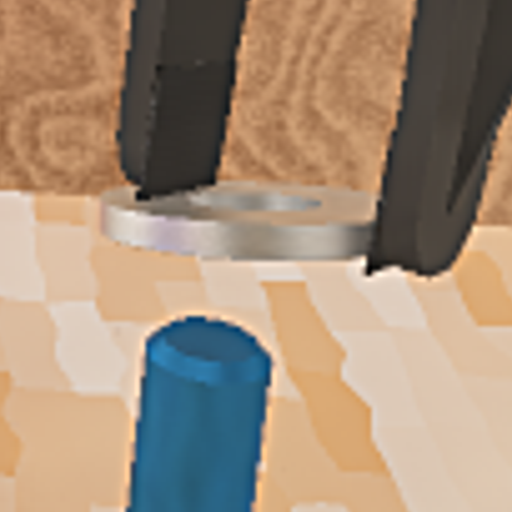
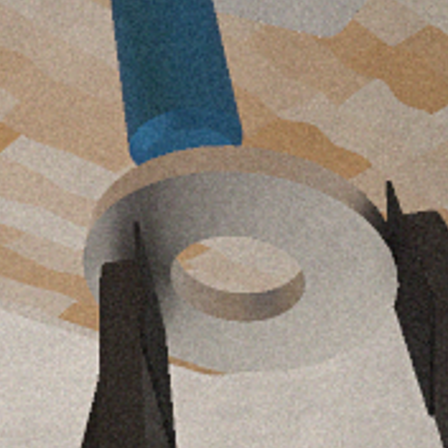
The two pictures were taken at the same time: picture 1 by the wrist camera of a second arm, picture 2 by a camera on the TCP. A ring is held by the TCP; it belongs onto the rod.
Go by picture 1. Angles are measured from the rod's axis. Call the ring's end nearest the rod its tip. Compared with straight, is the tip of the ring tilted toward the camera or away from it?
The tip is tilted 15° toward the camera.
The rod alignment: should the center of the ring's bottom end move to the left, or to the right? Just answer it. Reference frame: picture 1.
Left
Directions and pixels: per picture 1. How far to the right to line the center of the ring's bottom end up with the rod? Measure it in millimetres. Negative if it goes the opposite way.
-4
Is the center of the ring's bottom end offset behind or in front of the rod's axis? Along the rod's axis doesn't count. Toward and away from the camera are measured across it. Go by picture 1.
In front
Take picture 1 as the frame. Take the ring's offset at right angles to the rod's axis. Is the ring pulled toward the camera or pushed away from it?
pulled
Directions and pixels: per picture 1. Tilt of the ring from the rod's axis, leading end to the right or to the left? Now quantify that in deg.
Right, 7 deg
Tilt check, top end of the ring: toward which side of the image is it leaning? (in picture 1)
Left
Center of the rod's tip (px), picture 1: (210, 339)
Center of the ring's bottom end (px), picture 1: (254, 236)
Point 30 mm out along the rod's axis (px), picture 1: (236, 126)
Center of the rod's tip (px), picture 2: (188, 155)
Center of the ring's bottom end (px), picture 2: (238, 252)
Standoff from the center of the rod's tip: 16 mm
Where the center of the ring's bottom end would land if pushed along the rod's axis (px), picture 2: (218, 149)
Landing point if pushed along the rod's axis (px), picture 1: (239, 350)
